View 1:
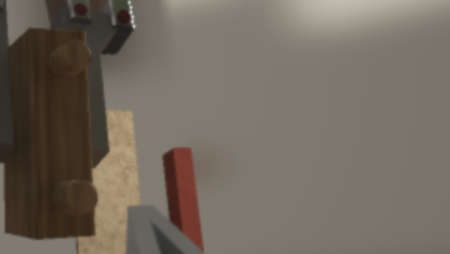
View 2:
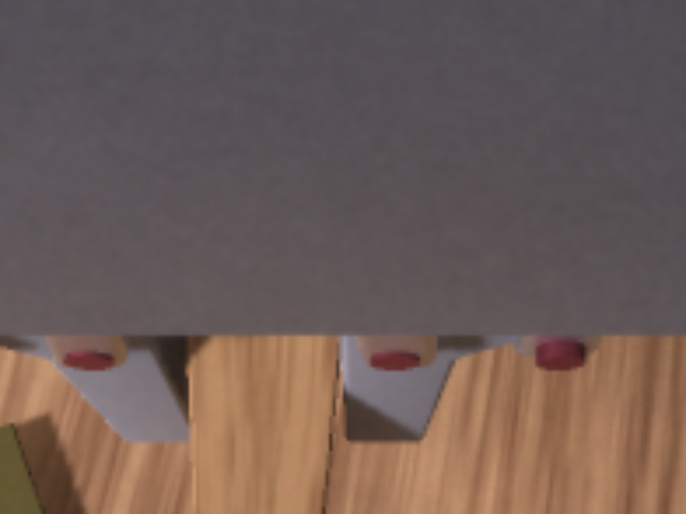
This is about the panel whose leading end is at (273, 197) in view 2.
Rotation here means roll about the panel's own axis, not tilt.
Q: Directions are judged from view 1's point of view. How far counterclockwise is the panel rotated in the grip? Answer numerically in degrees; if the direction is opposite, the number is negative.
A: +4
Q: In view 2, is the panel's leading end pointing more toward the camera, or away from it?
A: away
